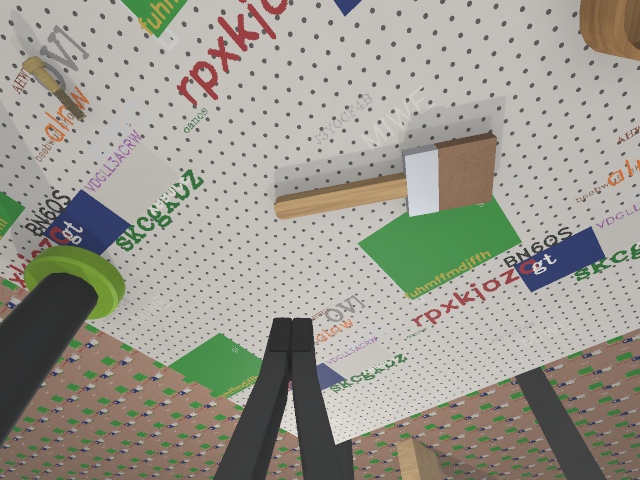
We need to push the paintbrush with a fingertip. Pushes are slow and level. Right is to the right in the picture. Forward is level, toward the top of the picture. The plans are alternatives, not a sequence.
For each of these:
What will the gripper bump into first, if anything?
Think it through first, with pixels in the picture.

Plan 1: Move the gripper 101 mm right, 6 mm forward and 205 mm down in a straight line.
Path of the gripper's tip: [293, 334] to [425, 138]
Height above the table: 188 mm to -17 mm
After 196 mm, a finger hits the paintbrush at [415, 162].
Answer: The paintbrush

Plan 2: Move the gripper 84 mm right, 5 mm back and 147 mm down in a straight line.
Path of the gripper's tip: [293, 334] to [419, 179]
Height above the table: 188 mm to 41 mm
Nothing is in the way.
Answer: Nothing

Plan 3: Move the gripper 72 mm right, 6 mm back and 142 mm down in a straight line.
Path of the gripper's tip: [293, 334] to [404, 183]
Height above the table: 188 mm to 46 mm
Nothing is in the way.
Answer: Nothing
